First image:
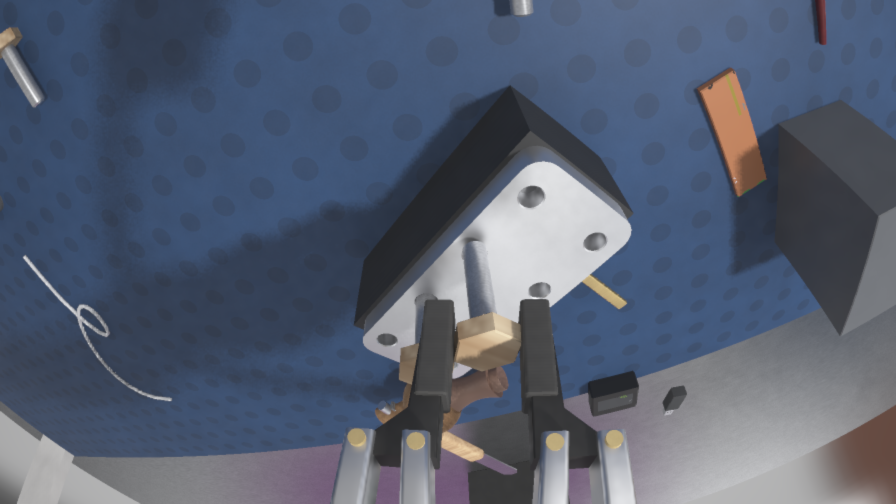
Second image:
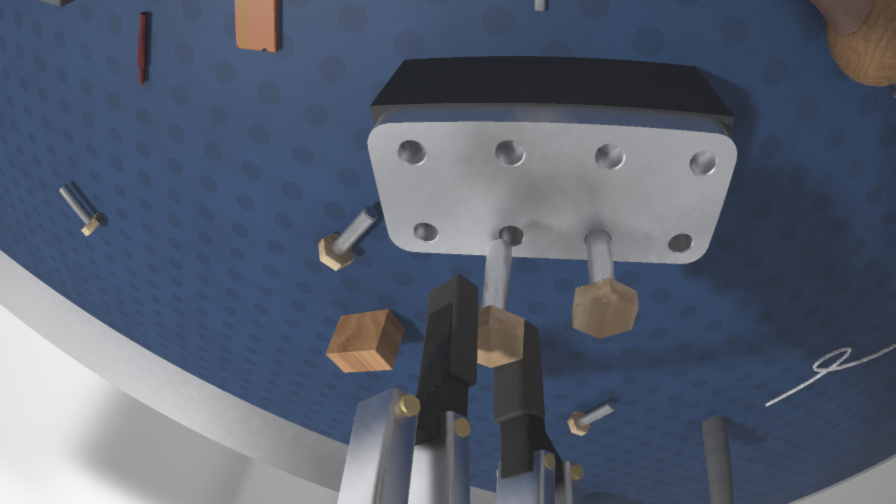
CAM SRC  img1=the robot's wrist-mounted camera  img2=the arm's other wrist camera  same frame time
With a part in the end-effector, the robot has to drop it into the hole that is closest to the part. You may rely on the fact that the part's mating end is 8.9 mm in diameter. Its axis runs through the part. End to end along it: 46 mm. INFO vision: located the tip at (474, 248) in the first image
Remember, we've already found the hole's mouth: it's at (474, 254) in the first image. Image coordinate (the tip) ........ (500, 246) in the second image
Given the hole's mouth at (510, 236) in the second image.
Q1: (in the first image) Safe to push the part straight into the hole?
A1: No. Tilt the part's back end 3 degrees towards the camera, pivoting on its tip. Move the part 5.1 mm away from the camera. Then guide it straight in.
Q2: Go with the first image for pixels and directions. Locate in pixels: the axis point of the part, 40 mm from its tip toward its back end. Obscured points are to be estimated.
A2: (486, 337)
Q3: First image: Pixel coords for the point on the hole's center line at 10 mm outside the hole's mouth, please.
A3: (476, 272)
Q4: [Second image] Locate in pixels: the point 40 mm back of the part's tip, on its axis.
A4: (491, 332)
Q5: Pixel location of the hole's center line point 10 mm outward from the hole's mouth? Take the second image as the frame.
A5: (508, 255)
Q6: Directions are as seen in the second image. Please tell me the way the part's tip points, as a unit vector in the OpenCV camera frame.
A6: [0.15, -0.64, 0.75]
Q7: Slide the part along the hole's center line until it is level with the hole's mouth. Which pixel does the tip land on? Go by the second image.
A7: (500, 242)
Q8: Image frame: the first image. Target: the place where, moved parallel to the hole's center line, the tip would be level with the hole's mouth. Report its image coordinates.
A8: (473, 244)
